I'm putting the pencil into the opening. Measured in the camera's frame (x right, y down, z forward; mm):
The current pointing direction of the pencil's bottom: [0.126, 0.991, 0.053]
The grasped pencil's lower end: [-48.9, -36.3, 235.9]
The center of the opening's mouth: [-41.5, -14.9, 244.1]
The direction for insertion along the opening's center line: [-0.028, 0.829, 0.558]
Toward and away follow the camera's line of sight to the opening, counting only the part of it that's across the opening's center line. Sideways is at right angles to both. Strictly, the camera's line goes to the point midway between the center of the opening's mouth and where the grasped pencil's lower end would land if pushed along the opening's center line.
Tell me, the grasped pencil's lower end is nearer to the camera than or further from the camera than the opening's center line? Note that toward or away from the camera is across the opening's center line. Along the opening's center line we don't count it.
Further
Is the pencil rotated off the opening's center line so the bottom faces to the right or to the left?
Right
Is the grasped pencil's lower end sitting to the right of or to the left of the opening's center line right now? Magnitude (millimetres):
6.9 mm left
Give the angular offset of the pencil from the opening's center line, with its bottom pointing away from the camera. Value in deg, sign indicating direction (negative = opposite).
-32
